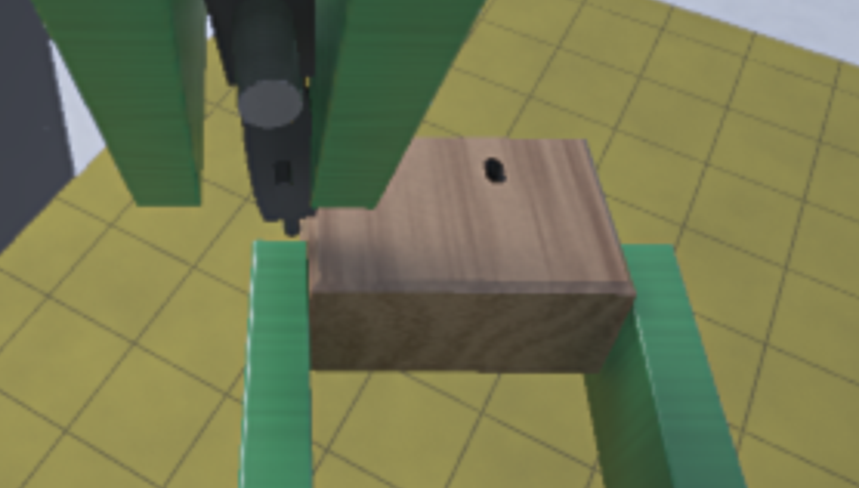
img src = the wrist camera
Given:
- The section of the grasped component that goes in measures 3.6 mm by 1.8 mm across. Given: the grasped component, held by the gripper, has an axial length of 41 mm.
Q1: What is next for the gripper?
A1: Tilt the grasped component's back end 6° right and 3° to the far side, pivoting on its tip. Turn it 3° clockwise, as seen from its back end. Move the grasped component 20.3 mm right and 14.4 mm to the far side. Then guide it straight in.
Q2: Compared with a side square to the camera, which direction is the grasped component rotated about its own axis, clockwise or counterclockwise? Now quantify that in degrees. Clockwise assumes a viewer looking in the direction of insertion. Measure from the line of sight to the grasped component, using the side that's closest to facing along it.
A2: Can't tell exactly from this view: somewhere between 19° clockwise and 13° counterclockwise. I'd look again from closer, or from another side.
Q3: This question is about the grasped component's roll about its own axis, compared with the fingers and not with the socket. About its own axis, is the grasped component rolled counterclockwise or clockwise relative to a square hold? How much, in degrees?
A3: Can't tell exactly from this view: somewhere between 14° clockwise and 18° counterclockwise. A closer look or another angle would help.
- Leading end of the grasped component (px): x=291, y=224
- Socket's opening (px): x=494, y=170
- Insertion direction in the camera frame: [-0.01, 0.71, 0.71]
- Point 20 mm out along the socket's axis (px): x=531, y=30
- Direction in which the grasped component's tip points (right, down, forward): [0.11, 0.68, 0.72]
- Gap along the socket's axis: 2.0 mm
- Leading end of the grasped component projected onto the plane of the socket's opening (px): x=291, y=236
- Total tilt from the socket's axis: 7°
